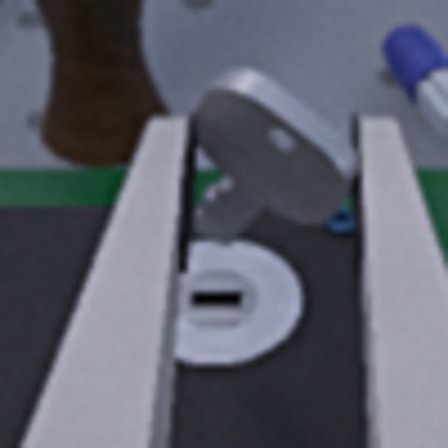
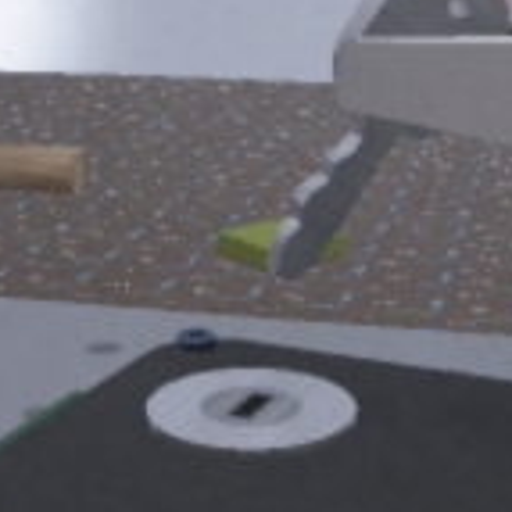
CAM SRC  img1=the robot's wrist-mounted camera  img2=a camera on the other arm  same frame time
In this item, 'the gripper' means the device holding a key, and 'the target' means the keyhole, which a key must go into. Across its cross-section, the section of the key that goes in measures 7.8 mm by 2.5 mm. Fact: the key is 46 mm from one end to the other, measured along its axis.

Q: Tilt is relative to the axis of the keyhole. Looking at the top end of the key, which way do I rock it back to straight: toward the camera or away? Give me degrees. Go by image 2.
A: Toward the camera, 7.0°

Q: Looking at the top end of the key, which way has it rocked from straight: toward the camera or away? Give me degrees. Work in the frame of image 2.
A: Away from the camera, 7.0°

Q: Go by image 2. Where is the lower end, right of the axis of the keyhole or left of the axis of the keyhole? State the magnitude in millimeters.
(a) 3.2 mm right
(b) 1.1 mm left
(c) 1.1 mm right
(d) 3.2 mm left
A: a

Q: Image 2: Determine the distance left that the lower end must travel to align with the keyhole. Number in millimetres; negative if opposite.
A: 3.2

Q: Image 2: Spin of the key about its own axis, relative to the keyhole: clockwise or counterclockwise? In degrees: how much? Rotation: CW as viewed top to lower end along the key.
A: clockwise, 29.1°

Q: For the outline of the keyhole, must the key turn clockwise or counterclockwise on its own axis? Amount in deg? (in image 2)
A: counterclockwise, 29.1°

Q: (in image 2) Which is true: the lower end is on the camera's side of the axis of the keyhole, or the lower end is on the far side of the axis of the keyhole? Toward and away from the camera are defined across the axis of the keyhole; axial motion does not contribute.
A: camera's side

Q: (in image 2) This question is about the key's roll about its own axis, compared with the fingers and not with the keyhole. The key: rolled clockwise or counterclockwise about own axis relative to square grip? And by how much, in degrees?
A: clockwise, 33.5°

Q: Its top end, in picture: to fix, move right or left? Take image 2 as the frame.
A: left

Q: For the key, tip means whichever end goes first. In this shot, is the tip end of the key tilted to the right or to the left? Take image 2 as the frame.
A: It's tilted to the left.
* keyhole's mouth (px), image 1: (216, 299)
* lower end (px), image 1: (207, 231)
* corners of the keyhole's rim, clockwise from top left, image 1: (191, 291), (243, 291), (242, 306), (190, 306)
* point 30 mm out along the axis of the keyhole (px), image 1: (208, 161)
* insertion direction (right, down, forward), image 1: [0.00, 0.75, 0.66]
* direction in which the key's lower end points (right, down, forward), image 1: [-0.31, 0.35, 0.88]
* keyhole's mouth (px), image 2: (251, 406)
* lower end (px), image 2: (276, 274)
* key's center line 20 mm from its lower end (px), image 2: (360, 142)
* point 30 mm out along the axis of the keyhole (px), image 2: (251, 186)
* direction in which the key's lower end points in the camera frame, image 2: [-0.54, 0.84, 0.08]
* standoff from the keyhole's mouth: 19.0 mm
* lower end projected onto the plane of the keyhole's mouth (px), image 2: (275, 411)
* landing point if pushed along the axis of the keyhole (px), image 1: (212, 315)

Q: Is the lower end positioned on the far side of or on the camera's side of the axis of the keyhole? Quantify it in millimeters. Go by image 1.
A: camera's side, 3.7 mm

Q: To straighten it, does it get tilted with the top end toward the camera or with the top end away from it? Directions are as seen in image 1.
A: Top away

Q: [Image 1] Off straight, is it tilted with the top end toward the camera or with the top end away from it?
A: Top toward

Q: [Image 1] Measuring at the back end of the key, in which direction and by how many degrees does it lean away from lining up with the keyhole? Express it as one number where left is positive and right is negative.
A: -15.6°

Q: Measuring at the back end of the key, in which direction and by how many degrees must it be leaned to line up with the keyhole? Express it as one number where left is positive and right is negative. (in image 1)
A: +15.6°
